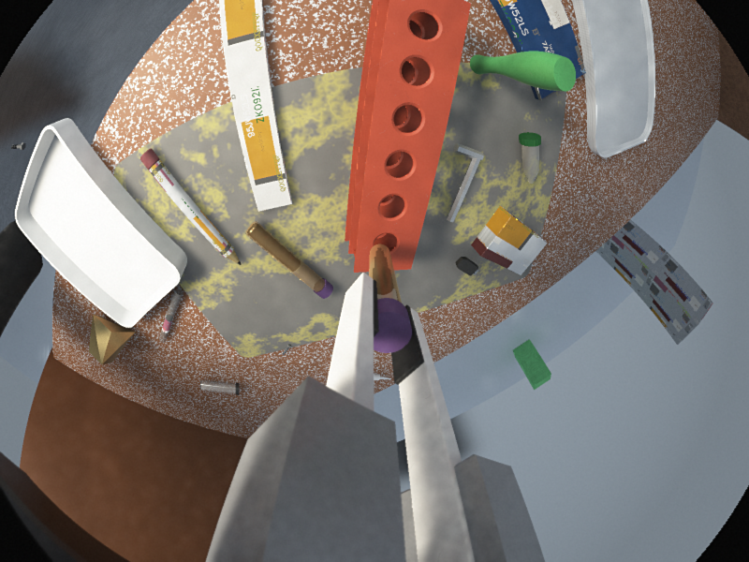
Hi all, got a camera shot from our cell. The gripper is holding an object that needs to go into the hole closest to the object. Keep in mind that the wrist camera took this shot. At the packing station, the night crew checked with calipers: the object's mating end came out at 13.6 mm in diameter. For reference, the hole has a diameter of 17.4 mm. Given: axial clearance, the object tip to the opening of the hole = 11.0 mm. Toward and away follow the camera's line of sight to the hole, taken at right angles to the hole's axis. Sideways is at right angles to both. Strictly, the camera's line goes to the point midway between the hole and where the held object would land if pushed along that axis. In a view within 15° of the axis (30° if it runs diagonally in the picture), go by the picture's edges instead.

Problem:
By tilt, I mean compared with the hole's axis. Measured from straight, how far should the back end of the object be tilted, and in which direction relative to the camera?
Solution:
25°, away from the camera
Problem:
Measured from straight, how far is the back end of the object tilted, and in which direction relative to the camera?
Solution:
25°, toward the camera
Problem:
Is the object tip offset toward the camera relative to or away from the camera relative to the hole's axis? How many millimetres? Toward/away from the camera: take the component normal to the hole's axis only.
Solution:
Toward, 3.9 mm
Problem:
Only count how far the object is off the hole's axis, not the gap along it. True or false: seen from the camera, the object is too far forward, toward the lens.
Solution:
True
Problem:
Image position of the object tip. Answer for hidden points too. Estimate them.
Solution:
[379, 253]
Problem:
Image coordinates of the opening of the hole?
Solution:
[386, 244]
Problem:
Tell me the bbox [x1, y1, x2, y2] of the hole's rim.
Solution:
[374, 234, 397, 254]
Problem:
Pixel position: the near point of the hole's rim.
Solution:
[382, 235]
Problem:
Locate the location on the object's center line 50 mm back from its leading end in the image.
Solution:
[382, 281]
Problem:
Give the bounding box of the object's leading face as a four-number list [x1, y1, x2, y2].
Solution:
[370, 244, 388, 262]
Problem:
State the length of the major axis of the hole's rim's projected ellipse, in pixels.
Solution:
24 px
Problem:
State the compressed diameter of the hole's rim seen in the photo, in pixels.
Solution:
19 px
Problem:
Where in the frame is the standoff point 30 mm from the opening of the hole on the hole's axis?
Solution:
[399, 271]
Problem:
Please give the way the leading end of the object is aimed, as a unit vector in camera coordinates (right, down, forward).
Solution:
[-0.01, -0.37, 0.93]
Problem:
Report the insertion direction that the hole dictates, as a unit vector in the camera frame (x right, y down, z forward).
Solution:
[-0.24, -0.66, 0.71]
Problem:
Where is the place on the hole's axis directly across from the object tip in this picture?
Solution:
[390, 253]
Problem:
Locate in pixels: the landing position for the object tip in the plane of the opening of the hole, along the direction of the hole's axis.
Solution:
[375, 244]
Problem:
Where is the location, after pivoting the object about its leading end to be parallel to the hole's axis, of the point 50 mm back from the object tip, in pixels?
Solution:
[403, 308]
